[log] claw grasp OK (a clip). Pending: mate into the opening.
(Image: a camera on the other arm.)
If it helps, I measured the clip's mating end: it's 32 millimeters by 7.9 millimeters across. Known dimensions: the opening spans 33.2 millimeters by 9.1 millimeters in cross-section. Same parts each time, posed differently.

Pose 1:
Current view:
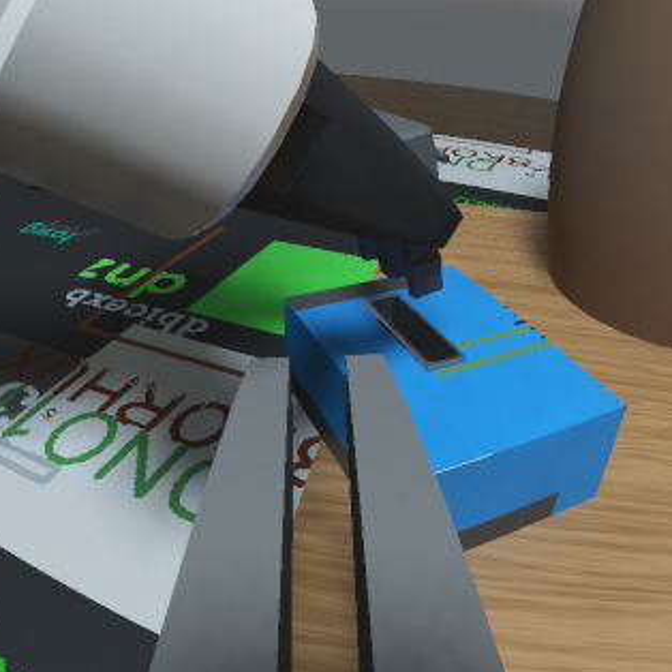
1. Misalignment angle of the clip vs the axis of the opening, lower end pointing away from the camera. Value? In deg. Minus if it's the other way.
2.2
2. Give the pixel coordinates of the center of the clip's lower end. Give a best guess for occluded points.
(400, 272)
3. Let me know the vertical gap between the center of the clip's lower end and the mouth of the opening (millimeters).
15.7 mm

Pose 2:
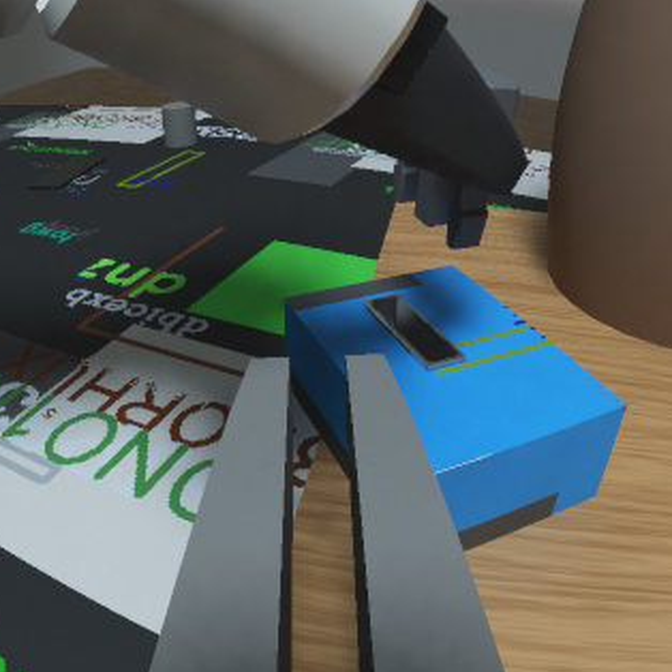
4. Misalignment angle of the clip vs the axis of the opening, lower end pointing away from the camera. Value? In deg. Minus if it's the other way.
3.3
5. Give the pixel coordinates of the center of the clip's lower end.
(433, 220)
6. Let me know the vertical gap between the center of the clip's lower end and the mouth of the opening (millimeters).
28.9 mm

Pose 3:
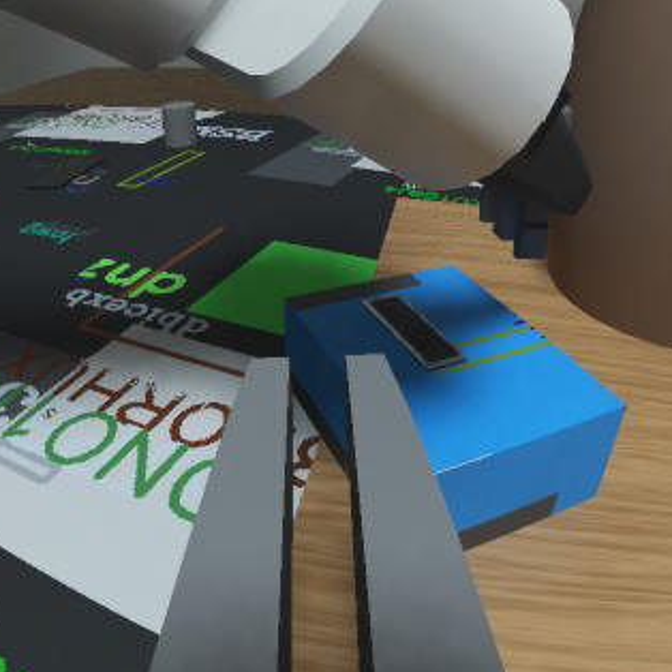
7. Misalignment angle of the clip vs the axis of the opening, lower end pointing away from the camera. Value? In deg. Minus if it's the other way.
-1.4
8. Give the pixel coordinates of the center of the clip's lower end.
(509, 237)
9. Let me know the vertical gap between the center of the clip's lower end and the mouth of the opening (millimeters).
19.7 mm

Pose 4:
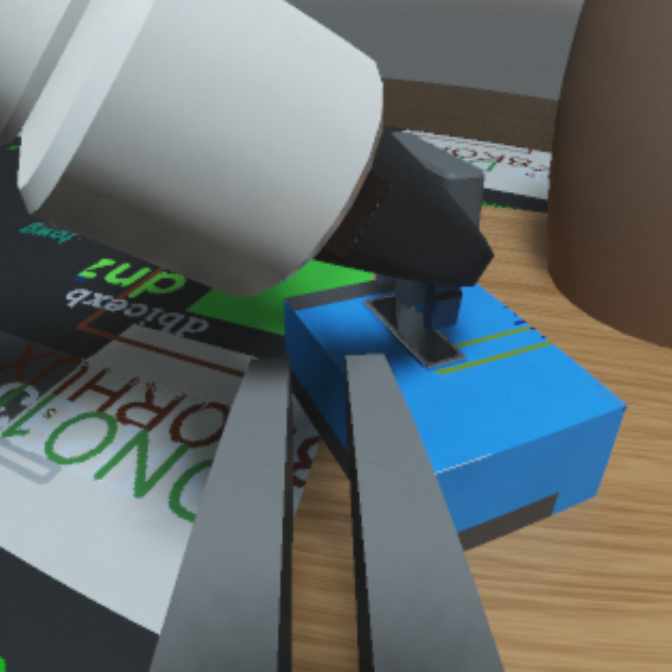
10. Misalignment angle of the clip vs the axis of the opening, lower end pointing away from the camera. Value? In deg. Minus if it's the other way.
-0.2
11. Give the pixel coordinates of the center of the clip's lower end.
(413, 301)
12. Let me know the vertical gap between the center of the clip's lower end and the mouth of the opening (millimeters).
7.6 mm

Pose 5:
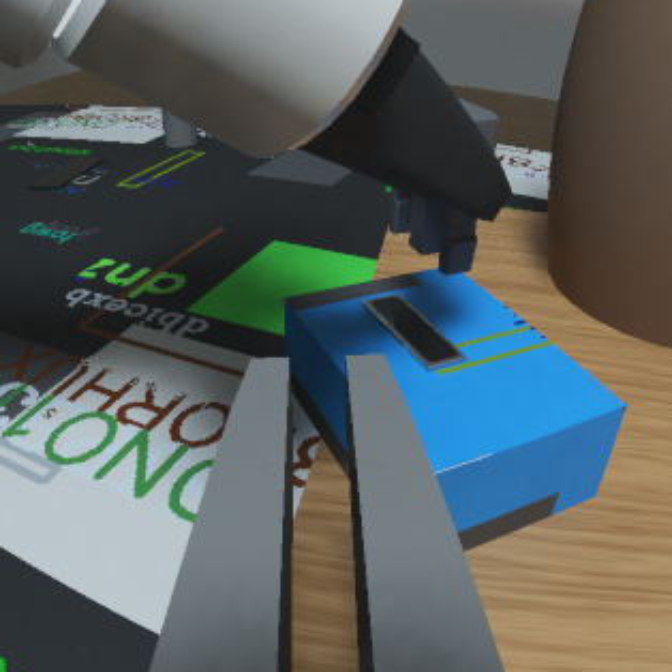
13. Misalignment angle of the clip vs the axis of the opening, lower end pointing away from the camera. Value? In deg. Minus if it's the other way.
0.9
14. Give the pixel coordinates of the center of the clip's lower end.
(428, 249)
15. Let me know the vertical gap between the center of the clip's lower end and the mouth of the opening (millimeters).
19.0 mm

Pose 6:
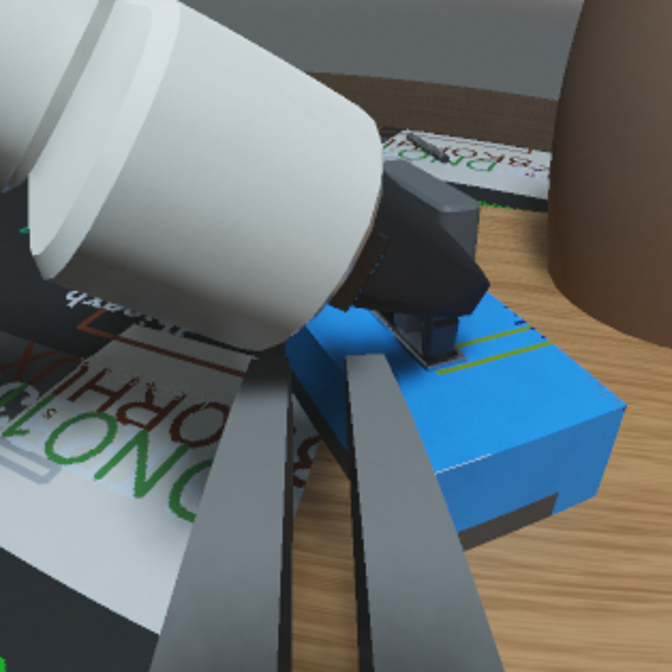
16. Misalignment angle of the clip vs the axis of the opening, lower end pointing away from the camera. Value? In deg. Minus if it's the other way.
0.0
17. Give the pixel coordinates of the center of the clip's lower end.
(412, 326)
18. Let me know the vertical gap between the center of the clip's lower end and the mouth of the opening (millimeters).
0.1 mm
